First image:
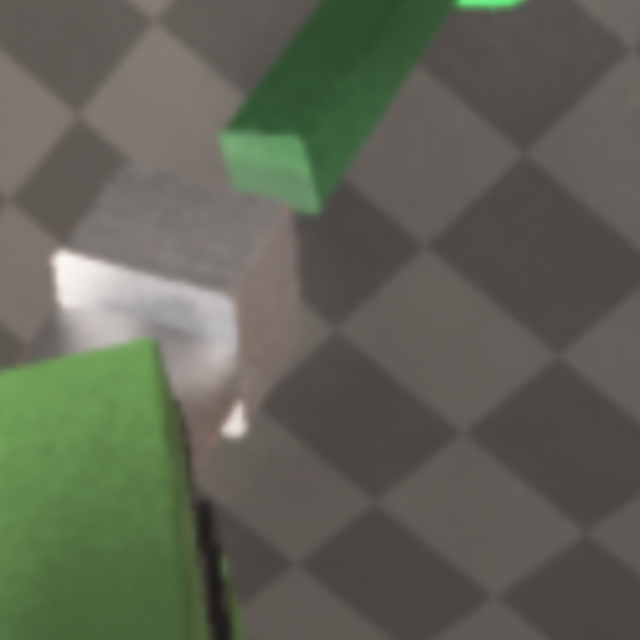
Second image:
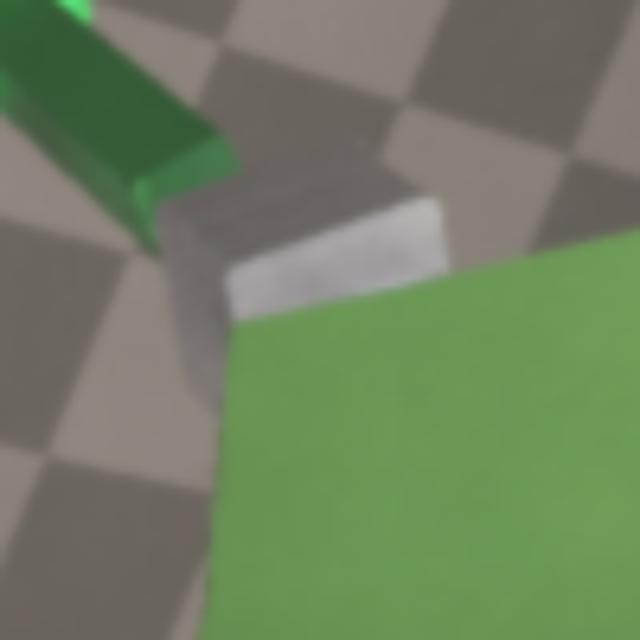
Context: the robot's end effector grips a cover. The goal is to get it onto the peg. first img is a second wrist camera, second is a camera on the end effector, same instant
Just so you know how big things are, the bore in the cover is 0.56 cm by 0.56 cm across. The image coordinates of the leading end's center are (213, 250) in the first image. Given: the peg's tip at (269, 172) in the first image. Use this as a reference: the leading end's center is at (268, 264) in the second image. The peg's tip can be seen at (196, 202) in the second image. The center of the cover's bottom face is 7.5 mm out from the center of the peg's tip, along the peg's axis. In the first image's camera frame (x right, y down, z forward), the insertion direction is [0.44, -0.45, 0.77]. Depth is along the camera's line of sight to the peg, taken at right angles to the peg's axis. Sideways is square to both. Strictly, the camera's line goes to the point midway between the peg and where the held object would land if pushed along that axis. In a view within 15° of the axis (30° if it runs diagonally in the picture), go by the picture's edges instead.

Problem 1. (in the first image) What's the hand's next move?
Twist the cover 11° counterclockwise, as seen from its rear end. Then push it straight on.

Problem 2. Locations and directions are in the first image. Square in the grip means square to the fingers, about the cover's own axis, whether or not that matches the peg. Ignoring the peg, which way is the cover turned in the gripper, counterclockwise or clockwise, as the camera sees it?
It's turned clockwise in the gripper.

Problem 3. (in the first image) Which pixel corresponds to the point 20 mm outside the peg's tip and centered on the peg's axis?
(108, 395)

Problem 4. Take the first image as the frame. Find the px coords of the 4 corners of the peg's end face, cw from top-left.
(218, 131), (301, 136), (320, 213), (238, 206)

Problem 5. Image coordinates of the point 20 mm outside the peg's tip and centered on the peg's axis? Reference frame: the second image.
(404, 378)

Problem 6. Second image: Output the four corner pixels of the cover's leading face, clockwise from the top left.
(147, 200), (351, 130), (382, 324), (186, 397)

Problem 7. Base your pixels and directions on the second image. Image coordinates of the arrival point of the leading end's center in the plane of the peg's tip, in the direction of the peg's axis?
(196, 203)

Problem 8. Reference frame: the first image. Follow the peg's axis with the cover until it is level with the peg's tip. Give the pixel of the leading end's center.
(269, 171)
